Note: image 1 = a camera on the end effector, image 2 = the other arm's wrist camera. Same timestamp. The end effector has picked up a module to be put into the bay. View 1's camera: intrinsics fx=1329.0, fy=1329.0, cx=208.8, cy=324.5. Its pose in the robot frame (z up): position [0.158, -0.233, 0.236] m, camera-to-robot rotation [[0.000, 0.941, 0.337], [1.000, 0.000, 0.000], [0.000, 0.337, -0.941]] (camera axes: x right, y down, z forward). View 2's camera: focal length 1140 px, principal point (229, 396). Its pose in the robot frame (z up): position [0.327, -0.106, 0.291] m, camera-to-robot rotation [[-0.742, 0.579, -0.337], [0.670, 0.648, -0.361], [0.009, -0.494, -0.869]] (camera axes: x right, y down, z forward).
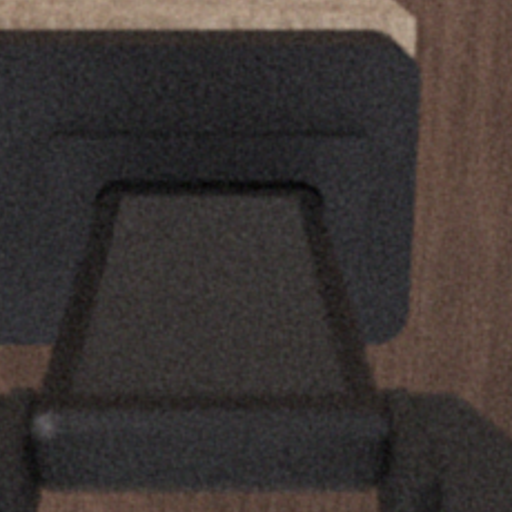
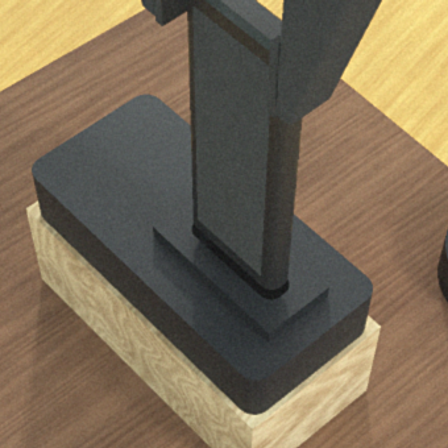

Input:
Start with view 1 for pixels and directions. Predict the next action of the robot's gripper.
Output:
It's lined up and straight, so push it straight in.
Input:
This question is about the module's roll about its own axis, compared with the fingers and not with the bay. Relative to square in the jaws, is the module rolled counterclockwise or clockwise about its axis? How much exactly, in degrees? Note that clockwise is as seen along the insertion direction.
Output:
0 degrees
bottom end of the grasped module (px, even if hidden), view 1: (209, 214)
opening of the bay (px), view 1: (209, 210)
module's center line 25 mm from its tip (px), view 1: (209, 268)
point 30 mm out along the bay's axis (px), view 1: (209, 275)
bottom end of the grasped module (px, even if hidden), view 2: (239, 251)
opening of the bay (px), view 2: (239, 256)
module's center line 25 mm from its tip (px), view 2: (241, 186)
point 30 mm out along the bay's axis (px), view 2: (241, 178)
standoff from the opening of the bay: 2 mm
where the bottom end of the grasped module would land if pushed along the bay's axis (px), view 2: (239, 256)
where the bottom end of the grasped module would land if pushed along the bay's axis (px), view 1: (209, 210)
